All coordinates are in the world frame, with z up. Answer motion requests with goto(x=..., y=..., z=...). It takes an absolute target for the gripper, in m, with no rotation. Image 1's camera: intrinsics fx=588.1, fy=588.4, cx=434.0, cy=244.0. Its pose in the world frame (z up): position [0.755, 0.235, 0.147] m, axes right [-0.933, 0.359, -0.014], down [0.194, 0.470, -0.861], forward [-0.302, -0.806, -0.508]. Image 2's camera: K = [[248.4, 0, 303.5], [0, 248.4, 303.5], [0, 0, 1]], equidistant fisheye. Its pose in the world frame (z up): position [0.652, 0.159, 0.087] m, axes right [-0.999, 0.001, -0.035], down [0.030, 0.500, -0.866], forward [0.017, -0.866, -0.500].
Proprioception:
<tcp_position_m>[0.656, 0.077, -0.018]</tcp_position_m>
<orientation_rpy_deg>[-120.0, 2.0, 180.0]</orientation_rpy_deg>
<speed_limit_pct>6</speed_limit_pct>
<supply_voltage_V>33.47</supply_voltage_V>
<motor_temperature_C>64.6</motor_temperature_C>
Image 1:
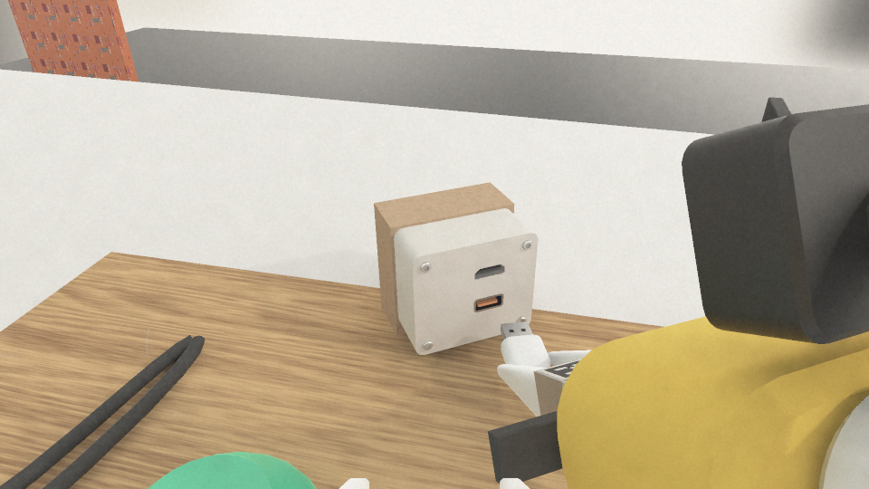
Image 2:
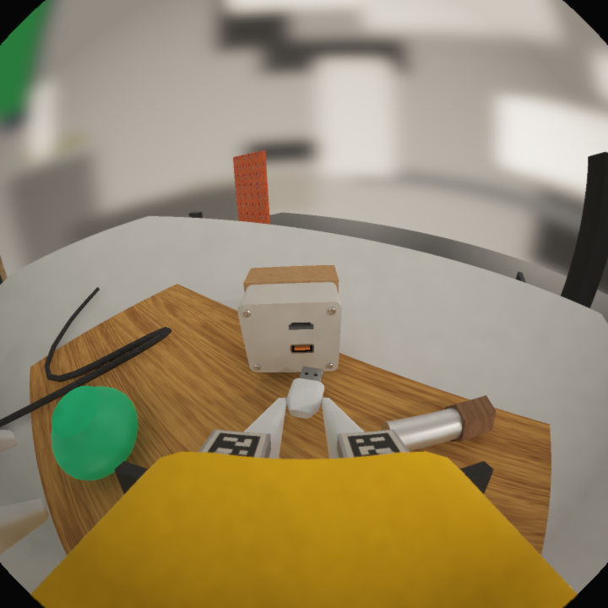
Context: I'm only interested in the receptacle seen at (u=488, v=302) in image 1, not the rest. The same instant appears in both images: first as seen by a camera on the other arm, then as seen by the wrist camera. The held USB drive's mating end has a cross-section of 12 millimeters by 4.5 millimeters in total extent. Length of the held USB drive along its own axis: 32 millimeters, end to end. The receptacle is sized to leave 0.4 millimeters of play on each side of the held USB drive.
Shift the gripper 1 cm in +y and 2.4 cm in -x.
goto(x=0.632, y=0.087, z=-0.018)
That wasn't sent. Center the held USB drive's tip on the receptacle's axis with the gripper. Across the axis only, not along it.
goto(x=0.662, y=0.077, z=-0.012)
